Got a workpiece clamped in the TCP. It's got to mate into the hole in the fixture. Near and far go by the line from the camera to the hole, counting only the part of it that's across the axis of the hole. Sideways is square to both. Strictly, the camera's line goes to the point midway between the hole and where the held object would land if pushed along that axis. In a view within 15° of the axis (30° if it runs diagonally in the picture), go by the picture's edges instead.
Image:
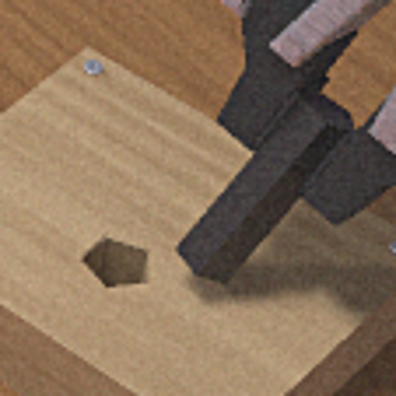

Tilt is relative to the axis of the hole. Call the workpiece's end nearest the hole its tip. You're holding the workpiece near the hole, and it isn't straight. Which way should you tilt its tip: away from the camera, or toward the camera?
away
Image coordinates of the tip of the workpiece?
[201, 262]
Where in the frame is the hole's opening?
[118, 261]
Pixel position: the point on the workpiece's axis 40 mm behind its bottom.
[324, 118]
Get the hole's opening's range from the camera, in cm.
52.7 cm
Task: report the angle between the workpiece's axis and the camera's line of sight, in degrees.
64°
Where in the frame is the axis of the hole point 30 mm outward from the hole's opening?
[144, 158]
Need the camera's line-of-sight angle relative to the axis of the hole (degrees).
45°
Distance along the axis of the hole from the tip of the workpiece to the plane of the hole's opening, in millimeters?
6.5 mm
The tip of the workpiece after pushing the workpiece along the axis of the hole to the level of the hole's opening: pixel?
[195, 283]
